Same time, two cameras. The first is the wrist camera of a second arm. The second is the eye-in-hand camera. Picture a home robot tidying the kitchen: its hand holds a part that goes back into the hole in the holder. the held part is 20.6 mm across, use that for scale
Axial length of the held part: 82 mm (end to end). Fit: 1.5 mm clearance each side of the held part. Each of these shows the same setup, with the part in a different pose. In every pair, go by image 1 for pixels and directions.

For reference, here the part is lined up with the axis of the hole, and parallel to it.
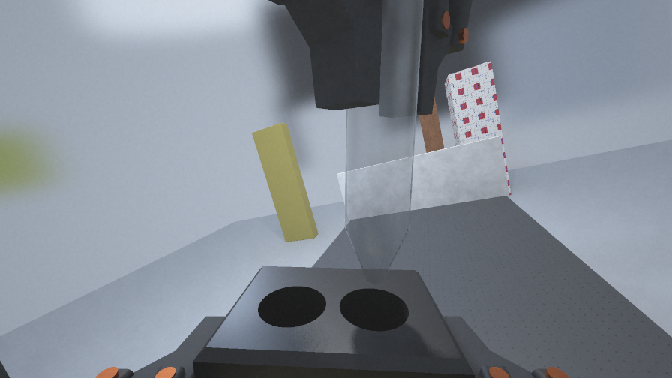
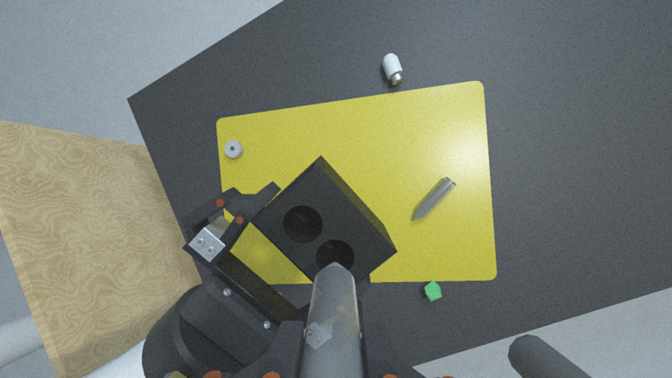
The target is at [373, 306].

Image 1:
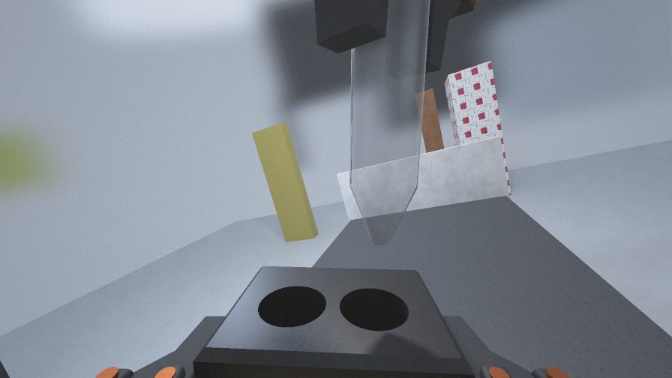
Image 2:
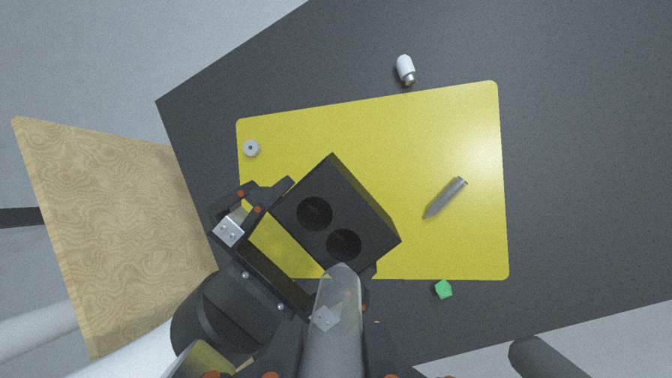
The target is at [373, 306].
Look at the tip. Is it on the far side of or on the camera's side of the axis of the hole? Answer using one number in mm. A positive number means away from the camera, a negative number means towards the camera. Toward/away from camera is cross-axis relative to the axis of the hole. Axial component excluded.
-1
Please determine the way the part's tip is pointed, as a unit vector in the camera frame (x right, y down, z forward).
[0.00, 0.98, 0.20]

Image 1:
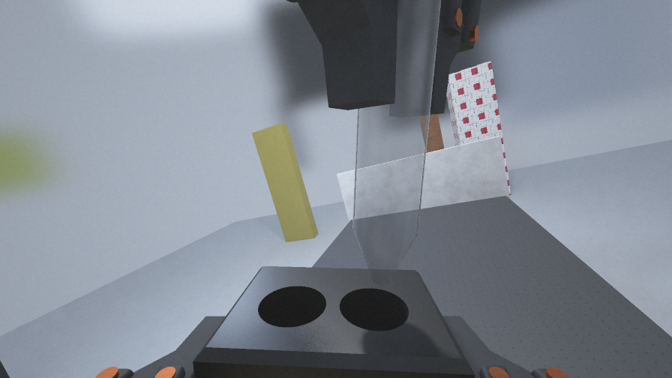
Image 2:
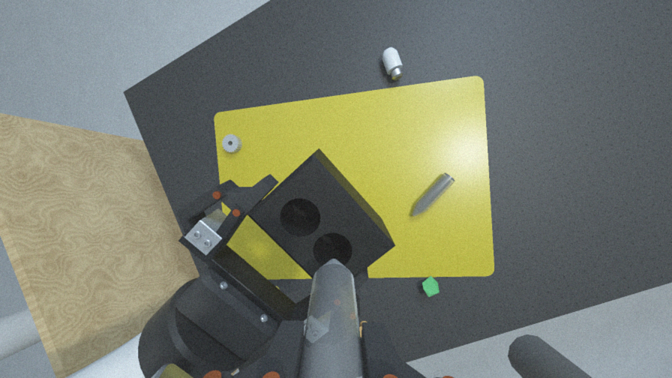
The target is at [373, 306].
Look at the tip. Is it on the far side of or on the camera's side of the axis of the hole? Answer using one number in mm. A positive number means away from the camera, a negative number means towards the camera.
-1
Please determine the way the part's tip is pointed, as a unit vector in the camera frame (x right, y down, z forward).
[-0.03, 0.98, 0.21]

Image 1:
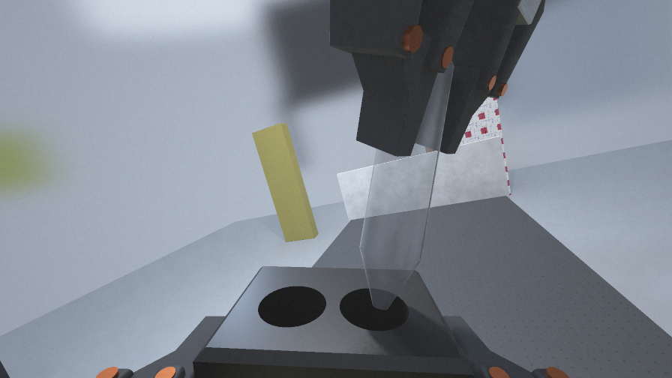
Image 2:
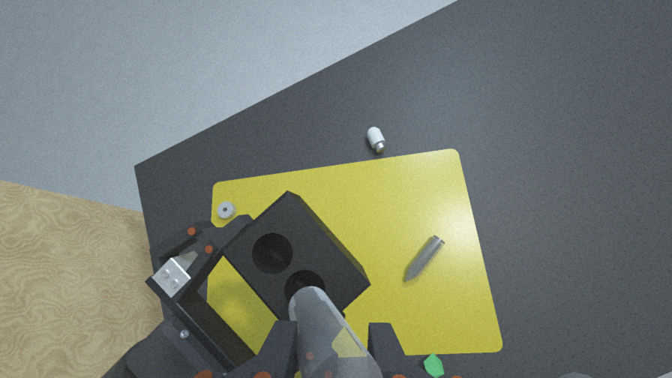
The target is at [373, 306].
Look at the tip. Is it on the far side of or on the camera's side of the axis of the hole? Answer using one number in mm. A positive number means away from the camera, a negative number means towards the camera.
-2
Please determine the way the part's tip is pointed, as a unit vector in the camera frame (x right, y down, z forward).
[-0.17, 0.99, 0.00]

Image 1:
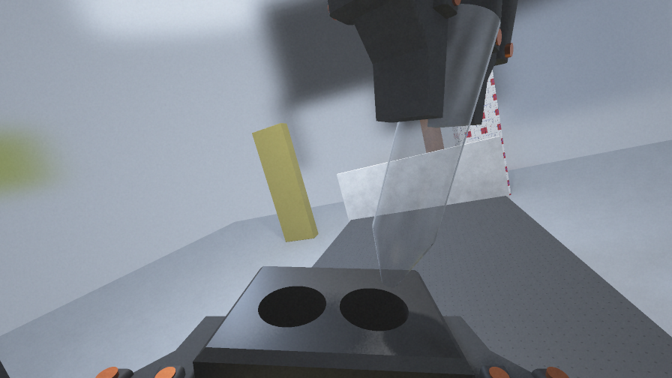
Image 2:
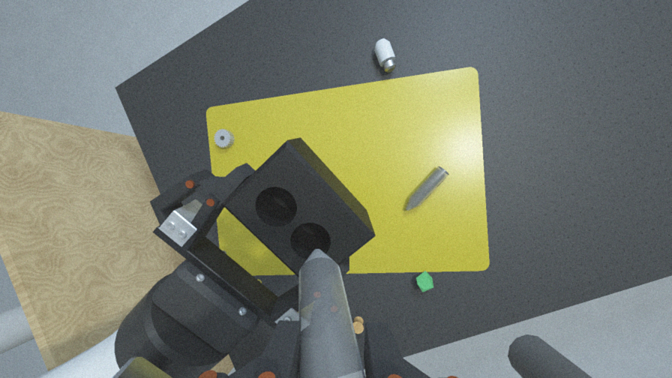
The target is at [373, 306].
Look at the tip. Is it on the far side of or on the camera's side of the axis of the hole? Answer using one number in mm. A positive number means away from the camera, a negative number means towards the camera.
2
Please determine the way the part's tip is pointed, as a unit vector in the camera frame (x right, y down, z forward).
[-0.20, 0.96, 0.19]

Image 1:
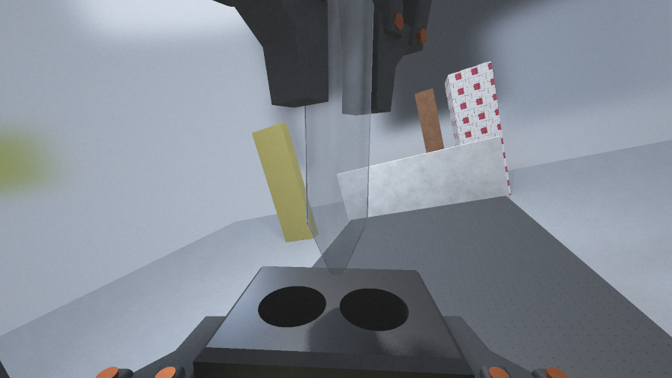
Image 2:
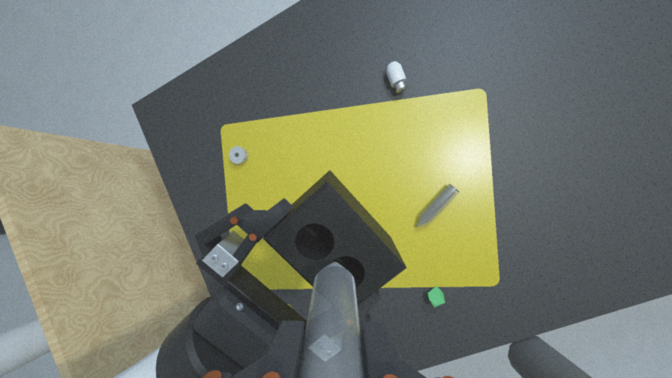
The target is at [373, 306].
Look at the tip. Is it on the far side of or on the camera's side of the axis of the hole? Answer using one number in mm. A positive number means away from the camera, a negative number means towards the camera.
2
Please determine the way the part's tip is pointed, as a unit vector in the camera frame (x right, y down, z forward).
[0.00, 0.98, 0.20]
